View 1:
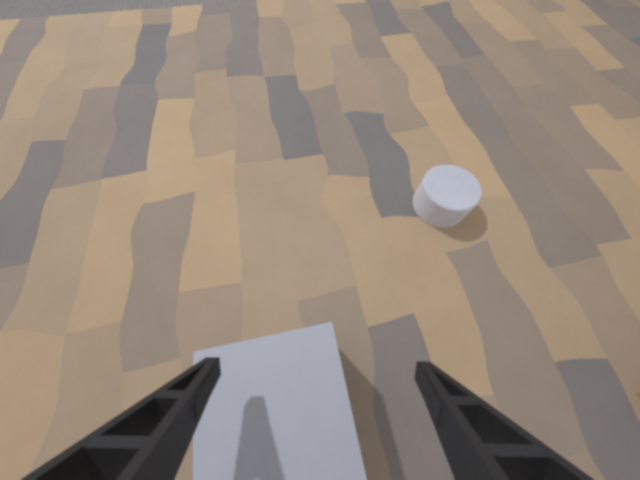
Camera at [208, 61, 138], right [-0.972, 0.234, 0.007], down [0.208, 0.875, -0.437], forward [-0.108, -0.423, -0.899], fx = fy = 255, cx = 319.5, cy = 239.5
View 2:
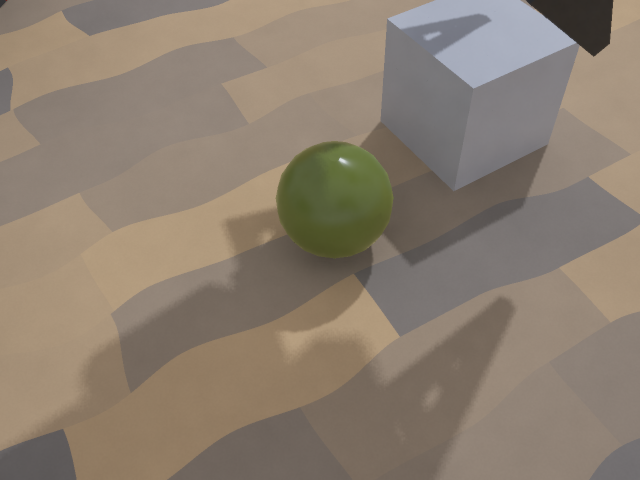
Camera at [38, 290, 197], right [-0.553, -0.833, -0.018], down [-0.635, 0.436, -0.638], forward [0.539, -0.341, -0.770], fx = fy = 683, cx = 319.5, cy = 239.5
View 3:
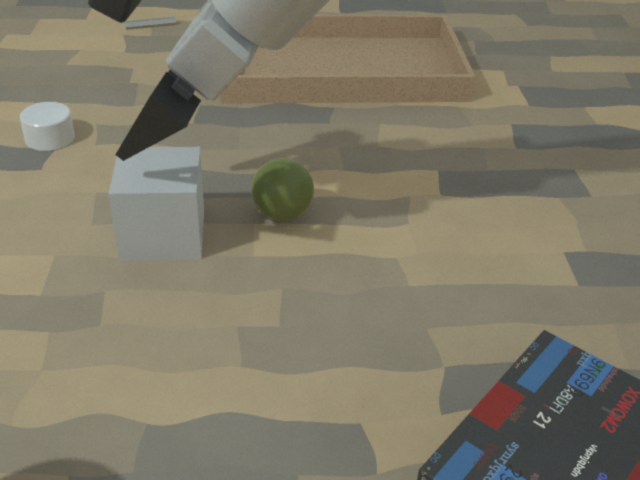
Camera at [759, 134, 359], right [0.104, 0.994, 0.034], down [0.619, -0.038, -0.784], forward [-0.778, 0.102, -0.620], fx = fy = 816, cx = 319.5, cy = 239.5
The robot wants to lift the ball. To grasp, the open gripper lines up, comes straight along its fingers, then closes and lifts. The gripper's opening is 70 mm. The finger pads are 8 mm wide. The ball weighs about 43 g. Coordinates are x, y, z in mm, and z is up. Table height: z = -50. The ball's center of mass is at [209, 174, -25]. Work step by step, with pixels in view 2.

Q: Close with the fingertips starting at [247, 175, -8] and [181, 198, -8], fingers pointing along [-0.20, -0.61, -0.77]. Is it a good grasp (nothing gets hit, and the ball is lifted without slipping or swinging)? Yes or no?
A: Open fingertips: [282, 125] and [323, 239]
Their height above the table: 42 mm
Way in: clear.
The fingers overlap it by 4 mm from their tips.
They meet a corner or a slope.
That's too steep for friction to hold.
Answer: No
